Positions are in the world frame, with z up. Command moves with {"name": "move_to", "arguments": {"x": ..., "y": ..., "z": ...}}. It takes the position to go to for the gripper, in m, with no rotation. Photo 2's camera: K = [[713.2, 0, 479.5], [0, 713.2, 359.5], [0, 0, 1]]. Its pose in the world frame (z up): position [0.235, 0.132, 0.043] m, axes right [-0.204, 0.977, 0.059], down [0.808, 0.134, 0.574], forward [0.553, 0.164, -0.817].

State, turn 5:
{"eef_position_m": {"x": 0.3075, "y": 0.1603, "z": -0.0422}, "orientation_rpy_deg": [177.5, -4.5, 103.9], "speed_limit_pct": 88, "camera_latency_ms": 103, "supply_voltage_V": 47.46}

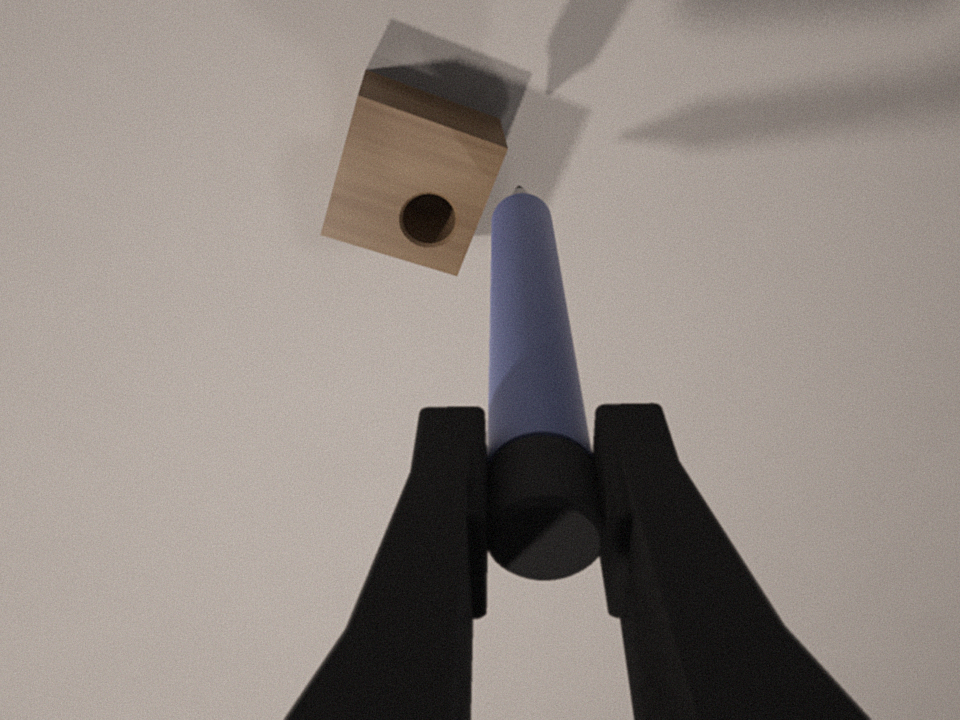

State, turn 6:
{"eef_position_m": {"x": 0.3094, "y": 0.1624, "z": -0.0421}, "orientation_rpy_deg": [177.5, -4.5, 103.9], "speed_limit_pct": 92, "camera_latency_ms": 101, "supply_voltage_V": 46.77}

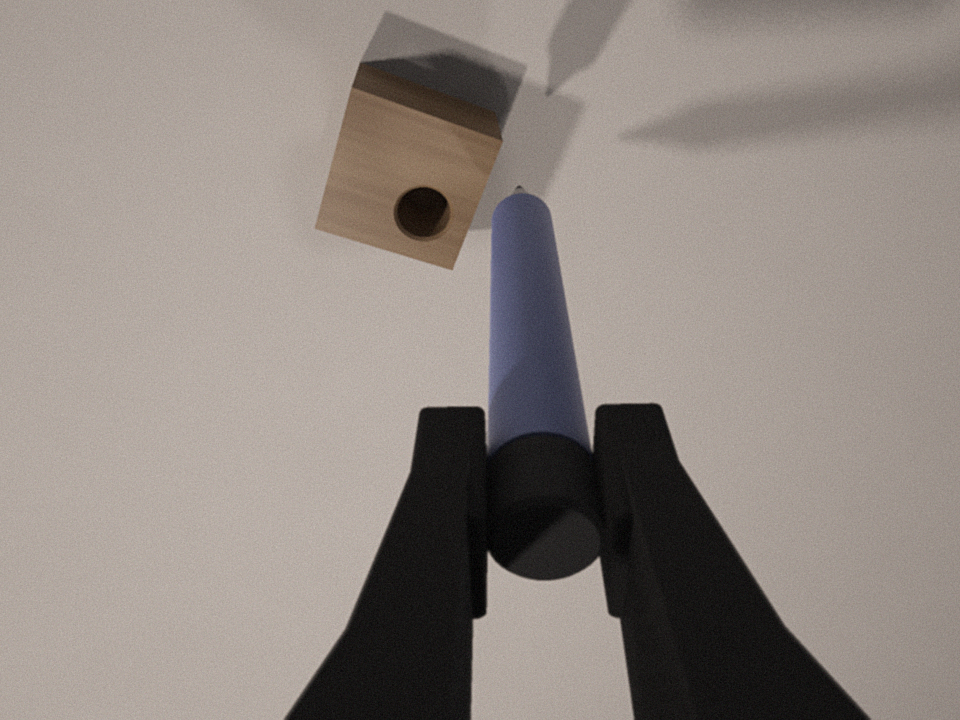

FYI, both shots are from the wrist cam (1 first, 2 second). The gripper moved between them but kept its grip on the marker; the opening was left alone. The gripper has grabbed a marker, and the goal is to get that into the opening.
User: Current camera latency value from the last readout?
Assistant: 101 ms
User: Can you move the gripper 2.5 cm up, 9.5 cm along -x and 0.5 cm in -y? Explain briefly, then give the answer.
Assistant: Now at {"x": 0.3094, "y": 0.1624, "z": -0.0421}
Move by {"x": -0.0950, "y": -0.0050, "z": 0.0250}
x: 0.3094 - 0.0950 = 0.2144
y: 0.1624 - 0.0050 = 0.1574
z: -0.0421 + 0.0250 = -0.0171
Answer: {"name": "move_to", "arguments": {"x": 0.2144, "y": 0.1574, "z": -0.0171}}
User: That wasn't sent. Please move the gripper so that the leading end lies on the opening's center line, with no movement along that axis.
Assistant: {"name": "move_to", "arguments": {"x": 0.3266, "y": 0.1349, "z": -0.0421}}
